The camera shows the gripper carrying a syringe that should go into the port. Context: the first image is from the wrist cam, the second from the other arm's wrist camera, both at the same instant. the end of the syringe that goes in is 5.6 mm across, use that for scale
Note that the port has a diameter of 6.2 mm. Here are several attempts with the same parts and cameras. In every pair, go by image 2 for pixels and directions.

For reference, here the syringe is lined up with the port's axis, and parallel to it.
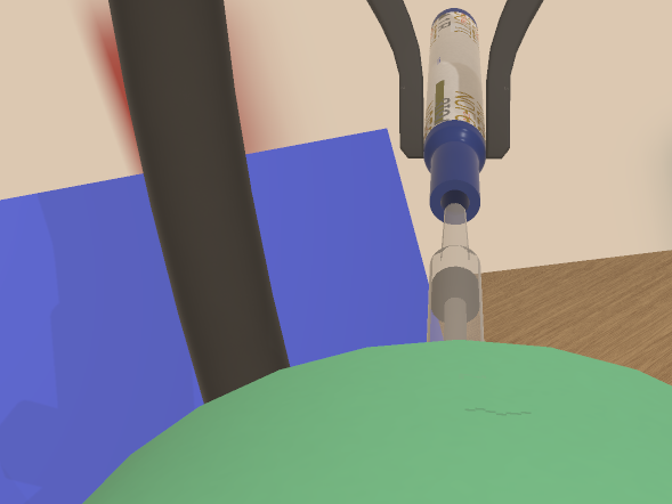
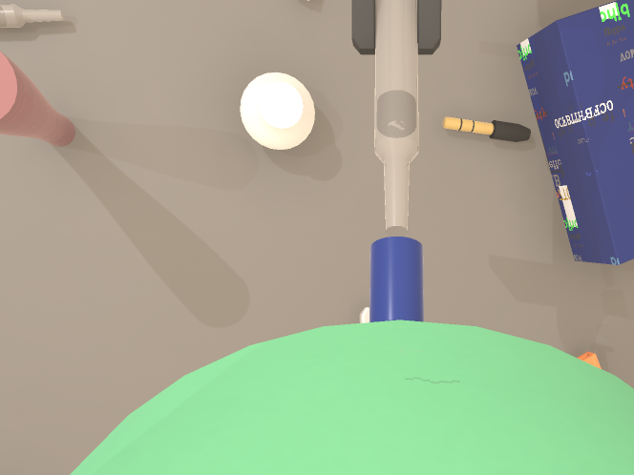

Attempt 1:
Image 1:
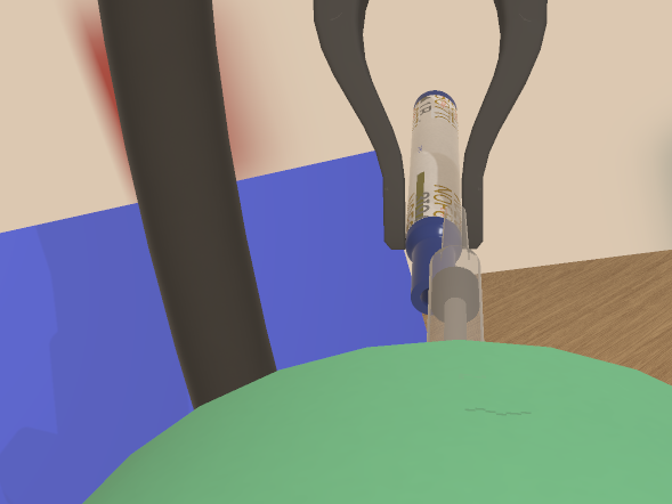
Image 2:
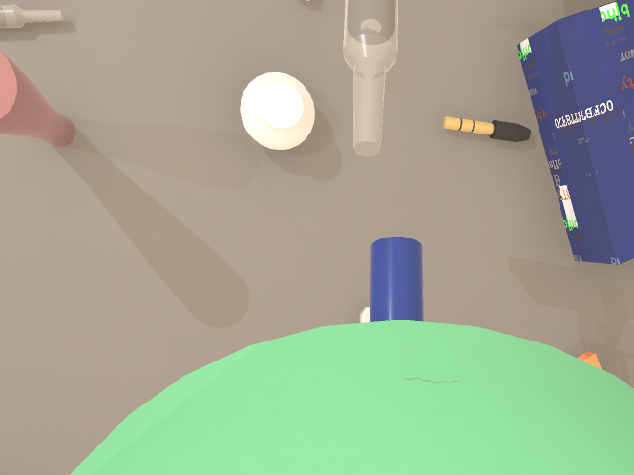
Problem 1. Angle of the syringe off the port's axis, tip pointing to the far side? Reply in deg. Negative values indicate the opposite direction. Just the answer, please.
0

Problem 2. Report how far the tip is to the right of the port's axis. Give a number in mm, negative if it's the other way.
-5.6

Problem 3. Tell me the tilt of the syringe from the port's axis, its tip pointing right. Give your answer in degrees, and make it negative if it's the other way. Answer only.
-1
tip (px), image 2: (367, 149)

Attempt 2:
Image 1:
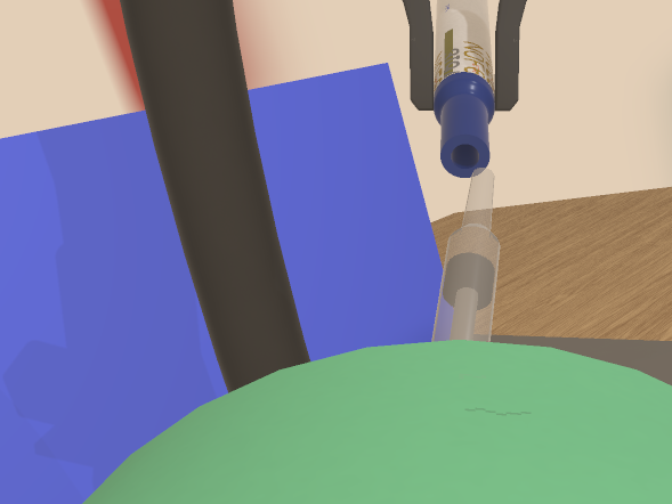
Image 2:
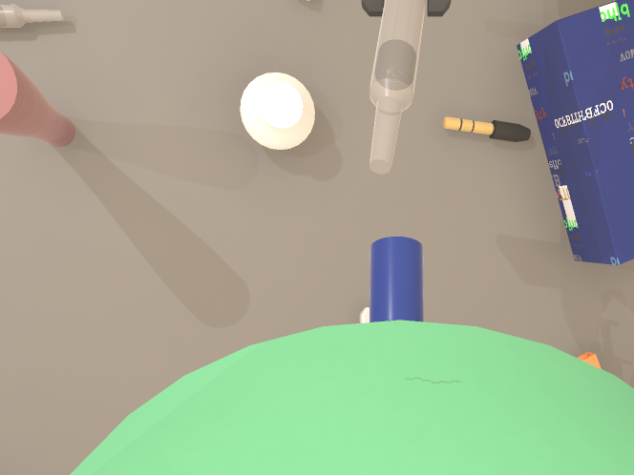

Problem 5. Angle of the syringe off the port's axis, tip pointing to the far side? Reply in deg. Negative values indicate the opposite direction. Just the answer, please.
-7

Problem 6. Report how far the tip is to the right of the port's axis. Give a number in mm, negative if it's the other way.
-3.5

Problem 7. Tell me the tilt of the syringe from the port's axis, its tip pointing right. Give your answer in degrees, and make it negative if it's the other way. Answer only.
-6
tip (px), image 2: (380, 166)

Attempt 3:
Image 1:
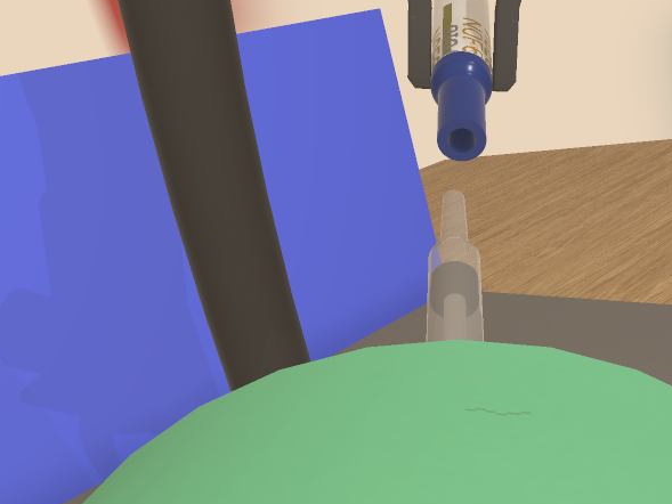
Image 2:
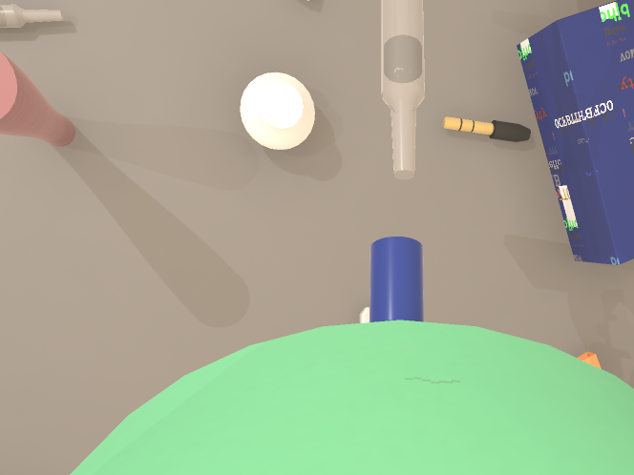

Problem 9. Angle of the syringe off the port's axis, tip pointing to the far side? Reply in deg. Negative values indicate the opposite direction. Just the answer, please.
5

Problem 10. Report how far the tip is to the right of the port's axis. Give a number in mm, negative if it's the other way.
1.6

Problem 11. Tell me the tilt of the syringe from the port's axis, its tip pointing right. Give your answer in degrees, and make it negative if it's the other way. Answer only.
0
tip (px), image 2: (404, 175)
